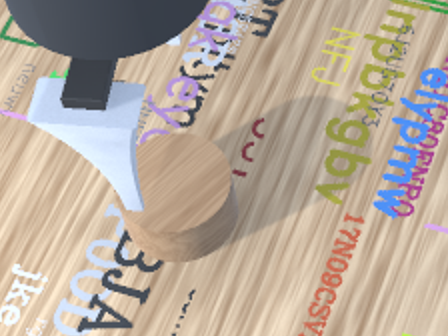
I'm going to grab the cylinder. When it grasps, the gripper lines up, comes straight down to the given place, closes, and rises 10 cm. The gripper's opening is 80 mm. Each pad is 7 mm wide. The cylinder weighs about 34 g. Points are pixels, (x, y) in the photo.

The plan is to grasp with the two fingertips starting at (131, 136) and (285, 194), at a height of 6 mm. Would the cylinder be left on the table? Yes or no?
Yes
